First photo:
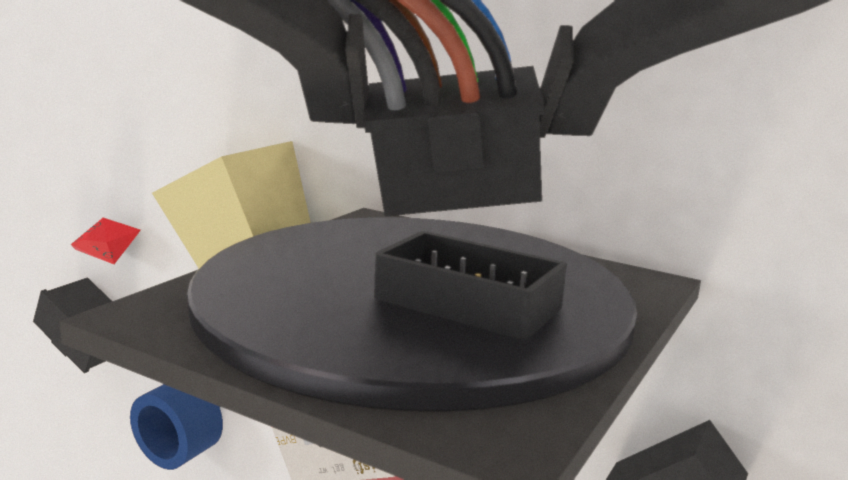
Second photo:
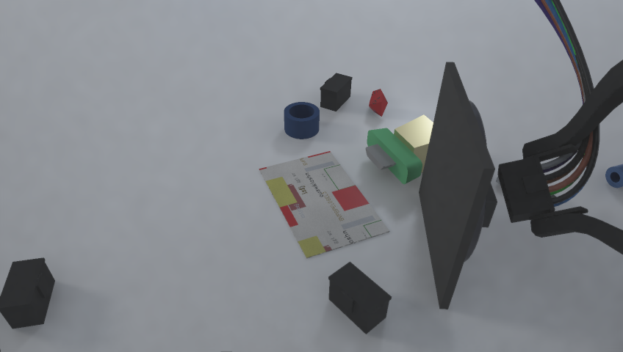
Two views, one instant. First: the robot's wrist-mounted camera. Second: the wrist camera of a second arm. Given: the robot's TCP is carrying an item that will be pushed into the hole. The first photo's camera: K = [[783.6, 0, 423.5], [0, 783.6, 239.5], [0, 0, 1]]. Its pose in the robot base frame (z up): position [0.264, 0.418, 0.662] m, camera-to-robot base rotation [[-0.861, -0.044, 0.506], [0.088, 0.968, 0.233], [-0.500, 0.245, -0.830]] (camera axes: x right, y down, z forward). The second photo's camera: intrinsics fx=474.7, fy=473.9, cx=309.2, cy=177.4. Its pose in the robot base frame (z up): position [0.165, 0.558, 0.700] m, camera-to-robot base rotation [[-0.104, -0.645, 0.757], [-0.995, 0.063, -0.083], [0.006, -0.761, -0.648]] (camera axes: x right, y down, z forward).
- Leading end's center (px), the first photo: [461, 188]
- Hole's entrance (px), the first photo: [471, 258]
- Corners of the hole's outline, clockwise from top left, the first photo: [382, 253], [424, 233], [560, 263], [526, 288]
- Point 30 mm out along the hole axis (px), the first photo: [483, 86]
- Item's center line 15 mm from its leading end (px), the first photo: [453, 111]
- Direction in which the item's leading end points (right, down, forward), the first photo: [0.11, 0.81, 0.57]
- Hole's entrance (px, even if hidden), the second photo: [485, 194]
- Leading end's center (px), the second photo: [504, 193]
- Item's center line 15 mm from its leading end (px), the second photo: [536, 187]
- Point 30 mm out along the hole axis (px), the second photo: [547, 196]
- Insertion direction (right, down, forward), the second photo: [-1.00, -0.04, 0.04]
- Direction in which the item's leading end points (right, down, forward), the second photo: [-0.94, 0.21, 0.25]
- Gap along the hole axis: 0.0114 m
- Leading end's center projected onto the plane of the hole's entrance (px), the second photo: [481, 192]
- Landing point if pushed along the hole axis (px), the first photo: [457, 248]

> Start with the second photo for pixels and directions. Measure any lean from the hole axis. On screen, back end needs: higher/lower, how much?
Lower, 14°

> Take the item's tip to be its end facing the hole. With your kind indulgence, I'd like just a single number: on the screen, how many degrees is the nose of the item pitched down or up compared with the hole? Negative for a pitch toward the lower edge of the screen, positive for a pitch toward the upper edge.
-14°

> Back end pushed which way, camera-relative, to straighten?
Away from the camera.

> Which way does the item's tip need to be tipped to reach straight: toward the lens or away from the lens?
Toward the lens, by 13°.

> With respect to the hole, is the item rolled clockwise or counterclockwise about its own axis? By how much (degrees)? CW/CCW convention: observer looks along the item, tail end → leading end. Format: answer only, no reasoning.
Counterclockwise, 29 degrees

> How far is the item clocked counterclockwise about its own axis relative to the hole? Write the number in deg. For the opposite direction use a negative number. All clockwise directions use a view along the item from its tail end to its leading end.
29

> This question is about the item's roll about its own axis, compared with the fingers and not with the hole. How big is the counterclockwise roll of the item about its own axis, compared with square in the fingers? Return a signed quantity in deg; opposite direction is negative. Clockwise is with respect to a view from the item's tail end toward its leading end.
1

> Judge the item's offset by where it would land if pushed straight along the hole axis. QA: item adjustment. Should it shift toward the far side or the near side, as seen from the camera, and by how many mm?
Near side, 5.5 mm

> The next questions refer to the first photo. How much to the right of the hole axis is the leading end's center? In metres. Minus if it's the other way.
-0.0025

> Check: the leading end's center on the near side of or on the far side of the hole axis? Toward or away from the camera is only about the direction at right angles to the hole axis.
Far side

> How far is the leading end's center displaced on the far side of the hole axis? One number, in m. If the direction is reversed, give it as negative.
0.0049
